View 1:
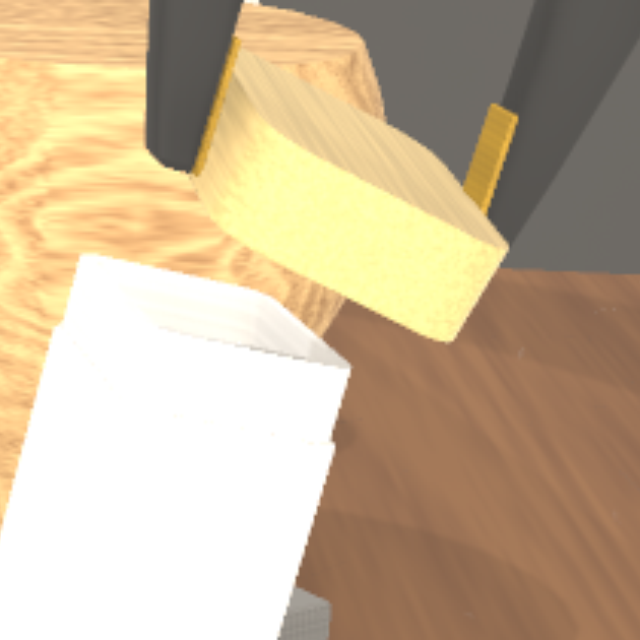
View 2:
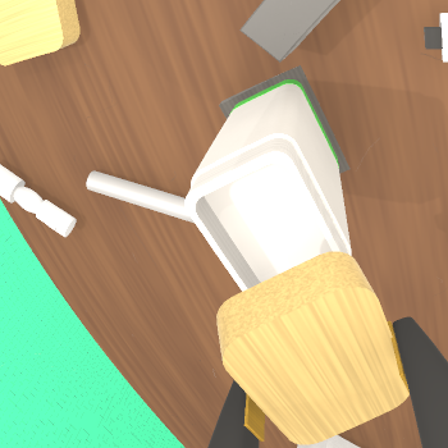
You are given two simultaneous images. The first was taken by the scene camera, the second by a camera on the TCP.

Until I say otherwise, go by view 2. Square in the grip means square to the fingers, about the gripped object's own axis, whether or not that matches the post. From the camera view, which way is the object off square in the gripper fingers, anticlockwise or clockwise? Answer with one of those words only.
clockwise
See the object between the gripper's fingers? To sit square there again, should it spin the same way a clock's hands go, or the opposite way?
It should spin the opposite way to a clock's hands, by 5°.
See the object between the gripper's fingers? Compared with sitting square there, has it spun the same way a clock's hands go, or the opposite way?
It has spun the same way as a clock's hands, by 5°.
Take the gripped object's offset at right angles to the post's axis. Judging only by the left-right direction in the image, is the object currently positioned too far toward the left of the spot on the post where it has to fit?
No
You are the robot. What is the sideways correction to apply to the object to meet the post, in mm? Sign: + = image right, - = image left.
-13 mm
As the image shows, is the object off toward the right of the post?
Yes
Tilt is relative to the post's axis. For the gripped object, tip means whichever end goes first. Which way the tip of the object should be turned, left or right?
It should be turned to the right.
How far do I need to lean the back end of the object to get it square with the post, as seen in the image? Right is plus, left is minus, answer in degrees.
-14°
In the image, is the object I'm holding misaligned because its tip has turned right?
No
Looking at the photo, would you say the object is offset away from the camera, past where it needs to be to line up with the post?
Yes
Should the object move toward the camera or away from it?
toward
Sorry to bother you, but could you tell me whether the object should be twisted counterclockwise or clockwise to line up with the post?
Counterclockwise
